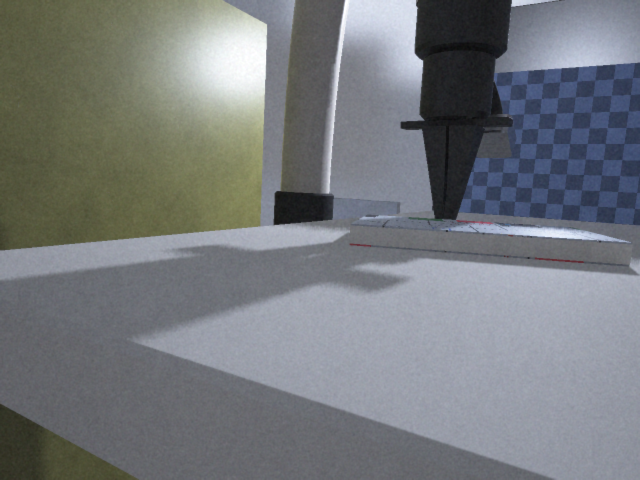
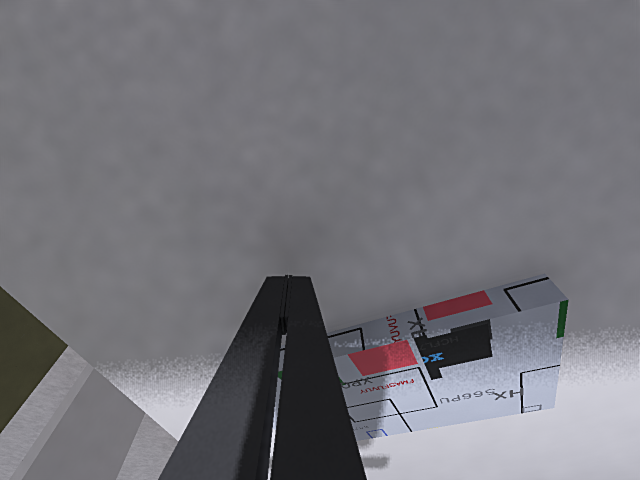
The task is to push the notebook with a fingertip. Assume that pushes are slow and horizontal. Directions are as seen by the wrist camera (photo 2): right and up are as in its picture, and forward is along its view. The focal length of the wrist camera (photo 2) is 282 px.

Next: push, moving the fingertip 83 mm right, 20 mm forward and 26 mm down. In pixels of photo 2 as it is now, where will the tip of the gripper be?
(496, 338)

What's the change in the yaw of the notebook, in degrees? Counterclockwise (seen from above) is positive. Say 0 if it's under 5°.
-18

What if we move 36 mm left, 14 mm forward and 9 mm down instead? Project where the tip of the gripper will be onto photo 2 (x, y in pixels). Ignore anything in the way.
(200, 300)
